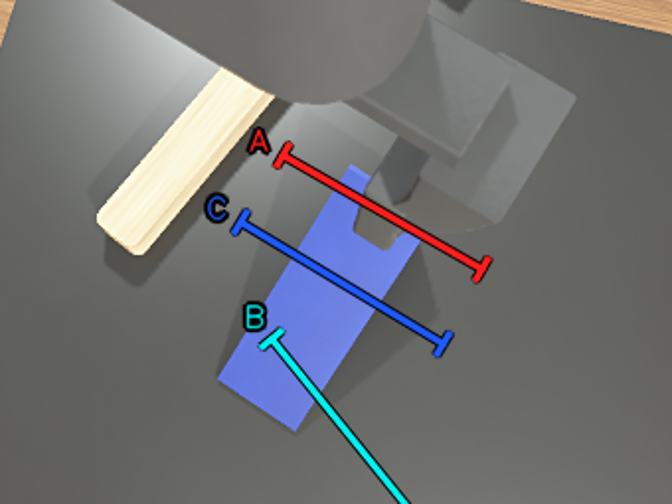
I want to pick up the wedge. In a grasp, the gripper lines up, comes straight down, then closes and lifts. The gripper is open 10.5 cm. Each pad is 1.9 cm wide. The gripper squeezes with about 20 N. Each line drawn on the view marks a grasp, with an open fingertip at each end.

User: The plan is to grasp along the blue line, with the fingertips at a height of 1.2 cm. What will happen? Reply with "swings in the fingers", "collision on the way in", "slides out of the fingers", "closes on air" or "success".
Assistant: success
